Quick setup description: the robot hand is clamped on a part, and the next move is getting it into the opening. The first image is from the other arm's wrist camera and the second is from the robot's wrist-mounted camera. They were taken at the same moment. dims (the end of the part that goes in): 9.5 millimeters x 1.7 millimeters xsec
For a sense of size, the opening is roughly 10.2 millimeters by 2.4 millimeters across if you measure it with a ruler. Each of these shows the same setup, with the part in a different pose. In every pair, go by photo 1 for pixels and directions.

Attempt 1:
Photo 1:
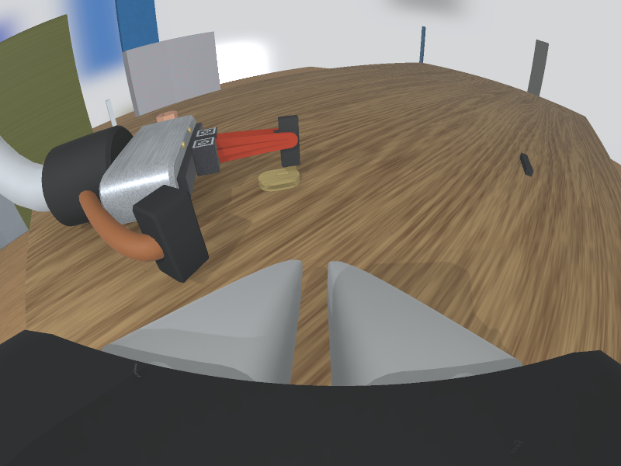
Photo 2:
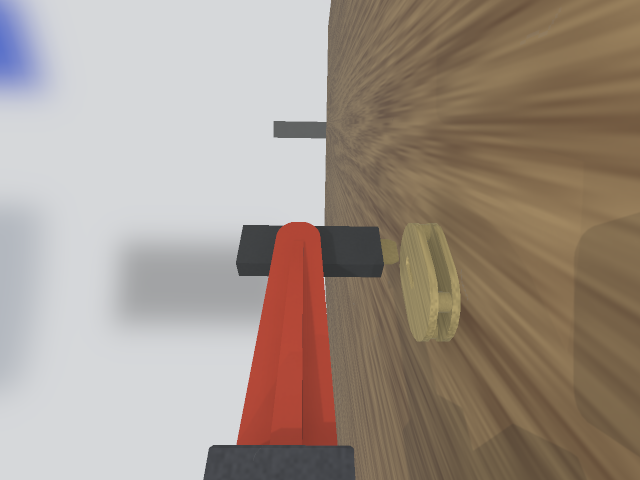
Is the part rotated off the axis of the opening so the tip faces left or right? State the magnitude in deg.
0°

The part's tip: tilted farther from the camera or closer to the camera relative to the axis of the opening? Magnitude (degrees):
0°

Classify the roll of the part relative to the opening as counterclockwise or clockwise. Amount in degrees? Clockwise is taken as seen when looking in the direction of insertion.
Clockwise, 2°

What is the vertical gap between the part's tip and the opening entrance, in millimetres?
3 mm

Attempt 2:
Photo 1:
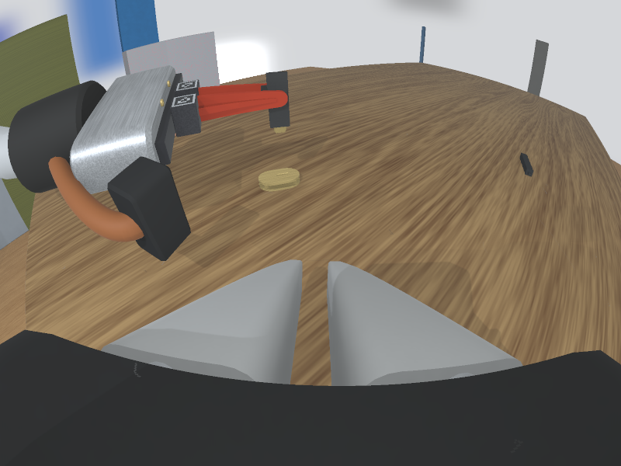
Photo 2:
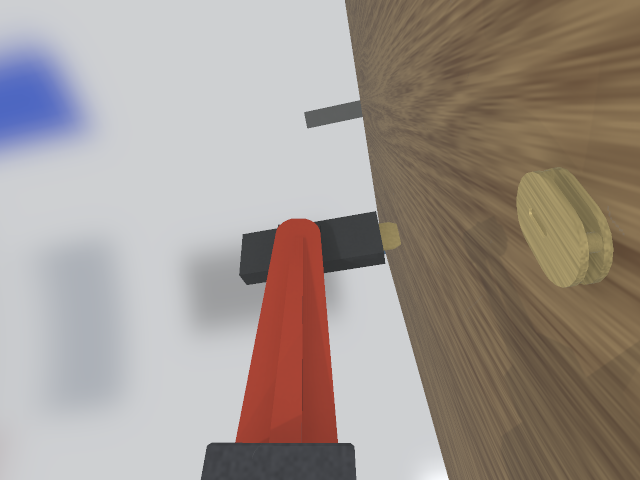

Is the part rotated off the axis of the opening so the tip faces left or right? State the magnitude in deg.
0°

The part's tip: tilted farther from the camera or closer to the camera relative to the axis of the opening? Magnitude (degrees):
0°

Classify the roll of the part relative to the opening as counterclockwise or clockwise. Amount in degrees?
Clockwise, 5°

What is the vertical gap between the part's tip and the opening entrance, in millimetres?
39 mm

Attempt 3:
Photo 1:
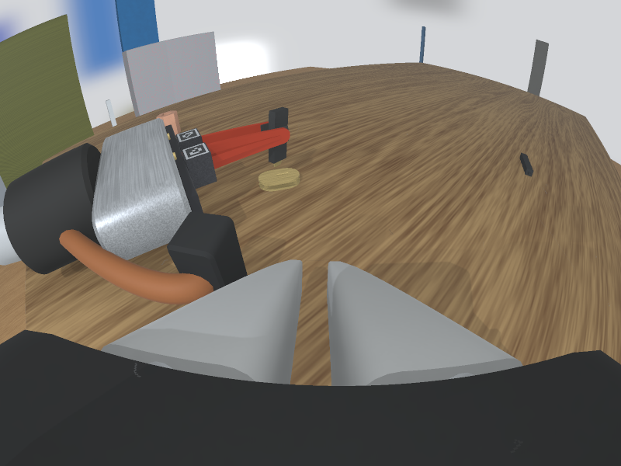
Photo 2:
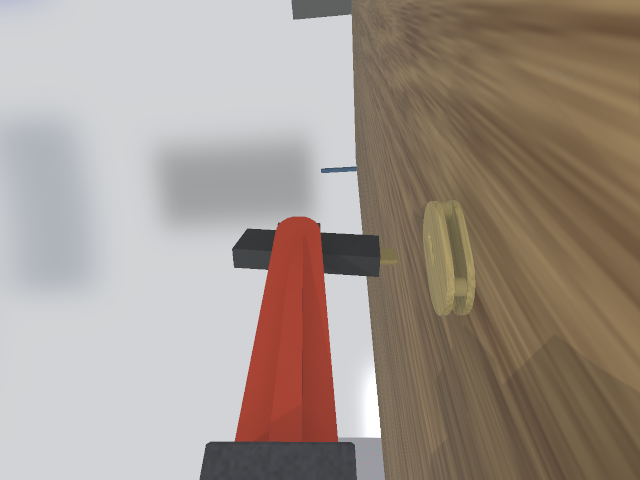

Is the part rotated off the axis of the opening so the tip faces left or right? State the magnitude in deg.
Left, 5°

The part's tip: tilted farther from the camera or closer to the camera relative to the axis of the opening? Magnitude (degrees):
Farther, 1°

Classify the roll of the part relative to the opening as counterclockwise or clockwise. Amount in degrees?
Counterclockwise, 38°

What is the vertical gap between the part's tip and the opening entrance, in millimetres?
11 mm

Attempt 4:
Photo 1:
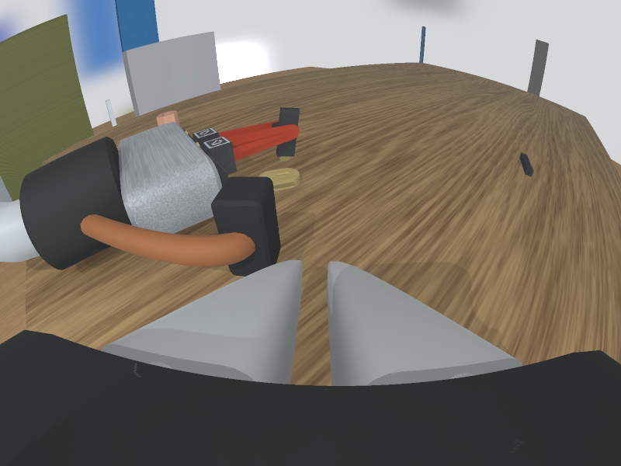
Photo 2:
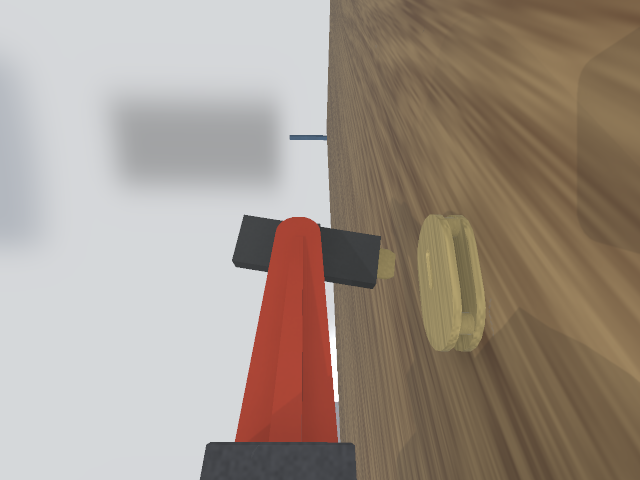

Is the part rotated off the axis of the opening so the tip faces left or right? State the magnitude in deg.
Left, 9°

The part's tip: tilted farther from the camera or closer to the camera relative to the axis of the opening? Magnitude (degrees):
Closer, 1°

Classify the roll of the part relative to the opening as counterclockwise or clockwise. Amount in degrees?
Clockwise, 1°

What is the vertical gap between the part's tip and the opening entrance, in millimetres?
7 mm

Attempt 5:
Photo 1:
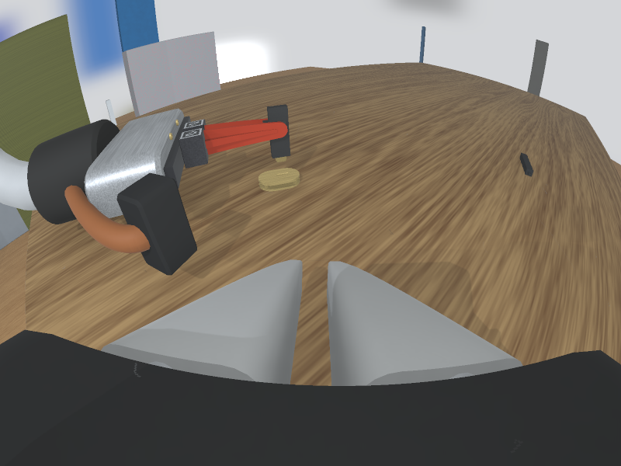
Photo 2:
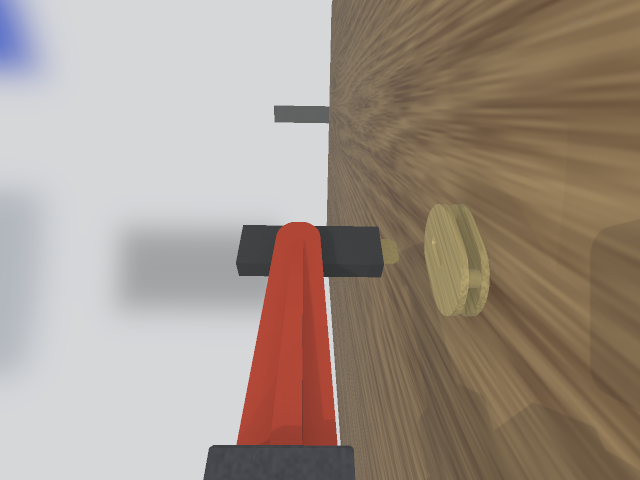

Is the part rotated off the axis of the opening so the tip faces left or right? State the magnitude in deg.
0°

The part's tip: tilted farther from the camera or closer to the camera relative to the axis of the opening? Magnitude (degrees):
0°

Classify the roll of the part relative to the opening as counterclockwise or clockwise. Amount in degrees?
0°

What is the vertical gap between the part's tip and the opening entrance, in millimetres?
12 mm
